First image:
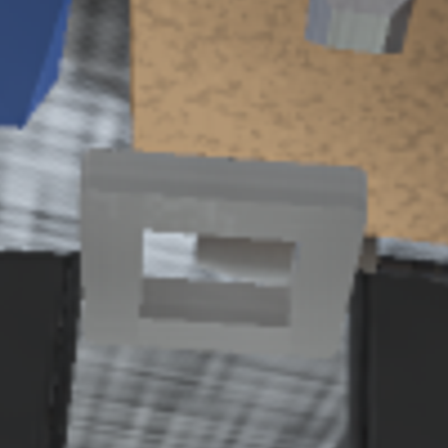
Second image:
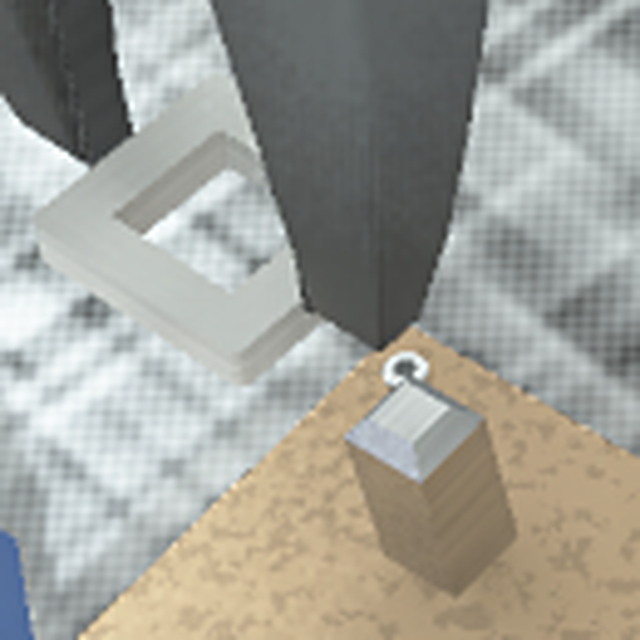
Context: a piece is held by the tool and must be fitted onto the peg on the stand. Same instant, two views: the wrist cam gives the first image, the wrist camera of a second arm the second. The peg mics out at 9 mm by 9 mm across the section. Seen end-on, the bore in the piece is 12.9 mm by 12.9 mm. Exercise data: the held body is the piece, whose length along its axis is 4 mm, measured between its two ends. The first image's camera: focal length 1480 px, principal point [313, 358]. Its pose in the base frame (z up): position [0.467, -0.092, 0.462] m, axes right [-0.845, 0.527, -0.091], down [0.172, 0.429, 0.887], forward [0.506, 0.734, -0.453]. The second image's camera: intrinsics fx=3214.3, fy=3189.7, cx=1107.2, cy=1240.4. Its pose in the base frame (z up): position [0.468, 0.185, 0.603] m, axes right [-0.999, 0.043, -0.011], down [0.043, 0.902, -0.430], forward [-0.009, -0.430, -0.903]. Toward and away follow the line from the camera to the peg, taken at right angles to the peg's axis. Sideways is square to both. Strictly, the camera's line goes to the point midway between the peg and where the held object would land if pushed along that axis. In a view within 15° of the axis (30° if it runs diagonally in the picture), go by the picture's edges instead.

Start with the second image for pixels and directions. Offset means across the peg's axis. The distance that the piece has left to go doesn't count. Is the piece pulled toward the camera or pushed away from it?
pushed

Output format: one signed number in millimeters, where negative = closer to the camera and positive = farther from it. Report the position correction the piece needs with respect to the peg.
-4.9

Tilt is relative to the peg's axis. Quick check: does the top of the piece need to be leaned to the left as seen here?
Yes.

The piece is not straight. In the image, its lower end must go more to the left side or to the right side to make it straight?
right
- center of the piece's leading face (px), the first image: [219, 238]
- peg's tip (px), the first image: [357, 32]
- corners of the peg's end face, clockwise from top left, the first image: [332, 9], [390, 17], [381, 54], [325, 46]
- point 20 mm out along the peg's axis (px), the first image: [338, 224]
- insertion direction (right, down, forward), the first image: [0.09, -0.89, 0.45]
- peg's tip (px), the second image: [409, 412]
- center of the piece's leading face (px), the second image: [233, 247]
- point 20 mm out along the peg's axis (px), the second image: [360, 254]
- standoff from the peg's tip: 19.6 mm
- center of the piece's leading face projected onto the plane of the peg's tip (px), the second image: [289, 402]
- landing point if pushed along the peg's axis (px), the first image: [245, 54]
